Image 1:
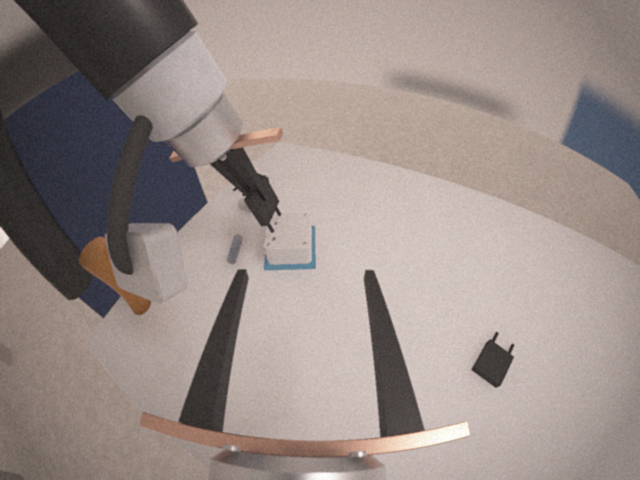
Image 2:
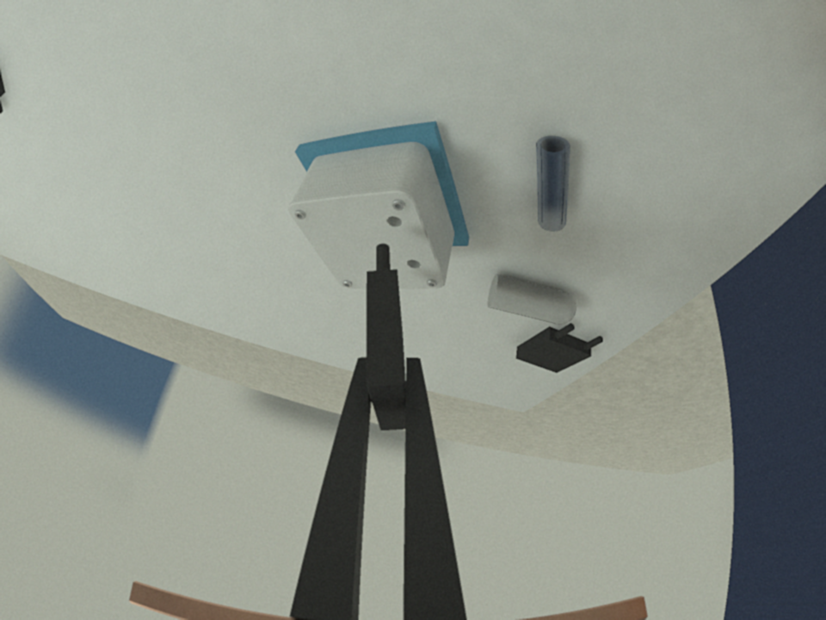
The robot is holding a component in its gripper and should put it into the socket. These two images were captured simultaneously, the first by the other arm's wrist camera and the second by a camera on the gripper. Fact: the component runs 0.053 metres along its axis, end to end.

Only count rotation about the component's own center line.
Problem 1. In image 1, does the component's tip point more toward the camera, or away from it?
away
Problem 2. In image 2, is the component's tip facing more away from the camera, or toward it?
away
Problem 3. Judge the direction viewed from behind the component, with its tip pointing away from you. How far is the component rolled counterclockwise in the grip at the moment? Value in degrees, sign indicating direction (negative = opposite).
1
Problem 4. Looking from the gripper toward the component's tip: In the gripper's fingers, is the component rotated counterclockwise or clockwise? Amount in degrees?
counterclockwise, 1°
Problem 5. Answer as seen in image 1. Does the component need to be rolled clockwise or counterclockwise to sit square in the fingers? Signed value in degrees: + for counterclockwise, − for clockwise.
-1
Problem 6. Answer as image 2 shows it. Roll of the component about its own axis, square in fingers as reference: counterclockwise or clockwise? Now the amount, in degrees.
counterclockwise, 1°
